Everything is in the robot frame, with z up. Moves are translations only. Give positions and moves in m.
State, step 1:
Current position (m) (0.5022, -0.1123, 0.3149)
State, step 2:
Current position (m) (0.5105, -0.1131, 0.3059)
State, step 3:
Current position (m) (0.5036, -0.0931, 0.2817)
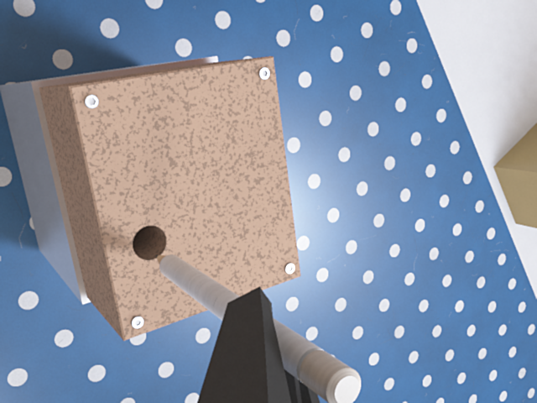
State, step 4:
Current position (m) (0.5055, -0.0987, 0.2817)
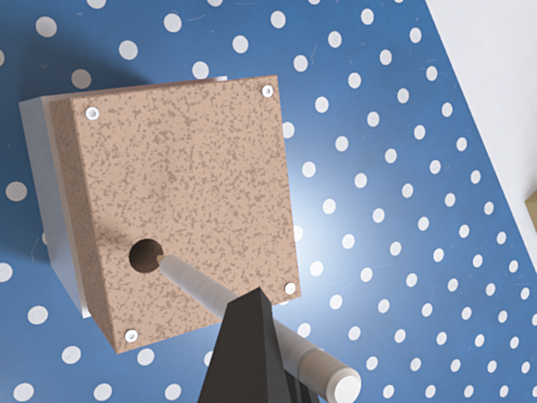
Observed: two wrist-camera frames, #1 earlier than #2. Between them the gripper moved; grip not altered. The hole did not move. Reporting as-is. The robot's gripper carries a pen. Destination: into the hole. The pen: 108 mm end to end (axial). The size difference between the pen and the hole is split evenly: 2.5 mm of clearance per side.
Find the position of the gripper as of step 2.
(0.5105, -0.1131, 0.3059)
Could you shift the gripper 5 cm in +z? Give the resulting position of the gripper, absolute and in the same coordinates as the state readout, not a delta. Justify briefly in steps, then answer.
Now at (0.5055, -0.0987, 0.2817)
Move by (0.0000, 0.0000, 0.0500)
x: 0.5055 + 0.0000 = 0.5055
y: -0.0987 + 0.0000 = -0.0987
z: 0.2817 + 0.0500 = 0.3317
Answer: (0.5055, -0.0987, 0.3317)
